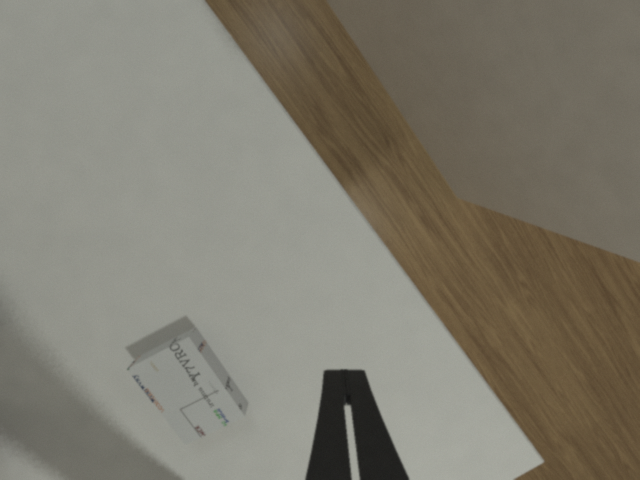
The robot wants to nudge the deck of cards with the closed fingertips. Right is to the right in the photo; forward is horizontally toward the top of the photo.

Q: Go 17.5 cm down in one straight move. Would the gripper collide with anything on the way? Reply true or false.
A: false
